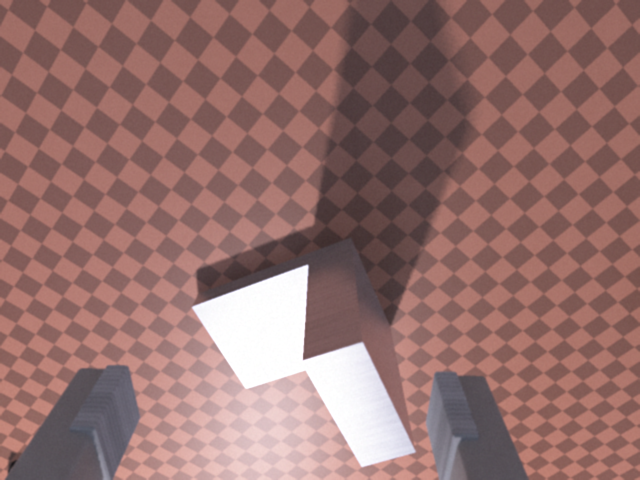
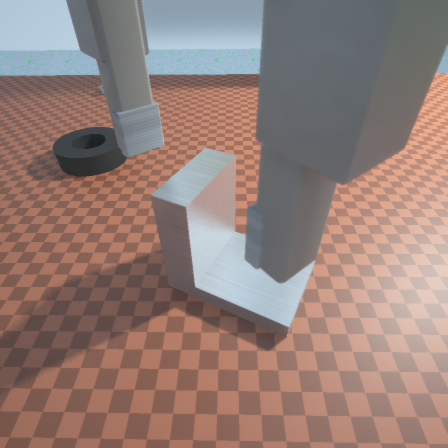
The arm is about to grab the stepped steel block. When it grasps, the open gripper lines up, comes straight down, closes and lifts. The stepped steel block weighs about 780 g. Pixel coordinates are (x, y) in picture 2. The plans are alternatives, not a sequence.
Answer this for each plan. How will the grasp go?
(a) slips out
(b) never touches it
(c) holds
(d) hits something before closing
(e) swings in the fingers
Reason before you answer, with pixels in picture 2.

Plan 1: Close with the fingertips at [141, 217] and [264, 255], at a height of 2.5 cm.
Way in: clear.
The fingers overlap it by 4.3 cm from their tips.
Width at the pads: 2.0 cm
Once gripped, the pads press on it head-on.
Weight: about 780 g
Center of mass: [218, 239], 1.1 cm horizontally from the middle of where it's gripped
The pads can hold that.
Answer: c

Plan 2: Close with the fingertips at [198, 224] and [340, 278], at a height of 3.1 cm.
Way in: a finger hits the stepped steel block at [174, 177].
Answer: d
